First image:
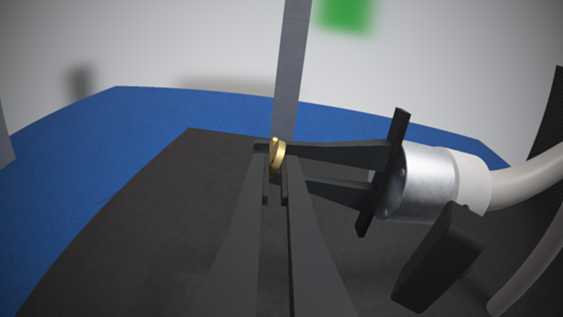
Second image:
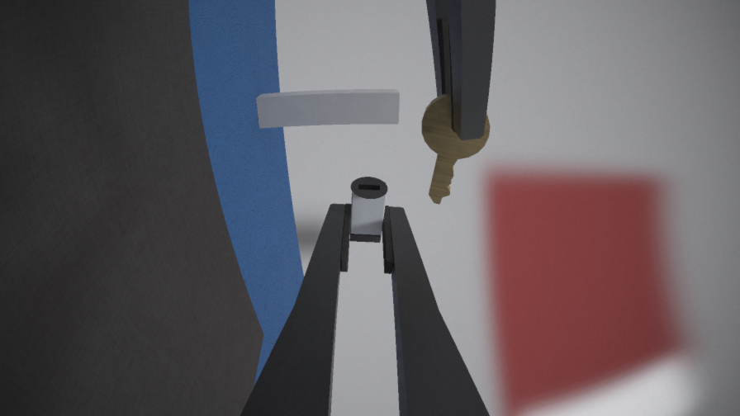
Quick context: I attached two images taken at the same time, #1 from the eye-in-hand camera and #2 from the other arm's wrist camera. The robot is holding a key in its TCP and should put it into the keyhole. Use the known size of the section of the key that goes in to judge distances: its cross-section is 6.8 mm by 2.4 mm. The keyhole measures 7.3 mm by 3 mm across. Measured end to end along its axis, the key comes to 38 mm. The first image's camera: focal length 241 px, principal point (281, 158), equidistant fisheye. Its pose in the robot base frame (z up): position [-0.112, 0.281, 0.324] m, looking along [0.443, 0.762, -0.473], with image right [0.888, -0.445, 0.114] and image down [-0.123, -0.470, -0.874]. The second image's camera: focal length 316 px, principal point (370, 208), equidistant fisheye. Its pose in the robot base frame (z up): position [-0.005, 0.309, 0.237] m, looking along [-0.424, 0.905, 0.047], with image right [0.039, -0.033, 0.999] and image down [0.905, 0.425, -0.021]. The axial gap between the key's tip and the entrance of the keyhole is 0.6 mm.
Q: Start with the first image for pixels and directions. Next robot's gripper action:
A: Turn the key 14 deg anticlockwise, as seen from its back end. Move the key 9 mm to the left and 22 mm further from the camera. Then guide it straight in.
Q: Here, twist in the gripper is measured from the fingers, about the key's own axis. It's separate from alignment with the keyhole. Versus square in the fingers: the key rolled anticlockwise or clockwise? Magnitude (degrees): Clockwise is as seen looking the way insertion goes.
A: clockwise, 19 deg
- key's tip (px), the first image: (273, 139)
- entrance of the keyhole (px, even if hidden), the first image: (258, 169)
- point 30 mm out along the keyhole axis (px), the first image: (256, 195)
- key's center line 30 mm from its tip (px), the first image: (274, 160)
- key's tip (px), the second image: (437, 201)
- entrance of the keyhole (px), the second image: (369, 187)
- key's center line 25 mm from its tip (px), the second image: (453, 135)
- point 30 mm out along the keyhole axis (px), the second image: (376, 105)
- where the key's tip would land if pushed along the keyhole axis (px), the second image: (436, 203)
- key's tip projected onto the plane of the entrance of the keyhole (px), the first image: (273, 138)
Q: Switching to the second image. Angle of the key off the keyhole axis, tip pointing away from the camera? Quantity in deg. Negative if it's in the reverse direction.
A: 1
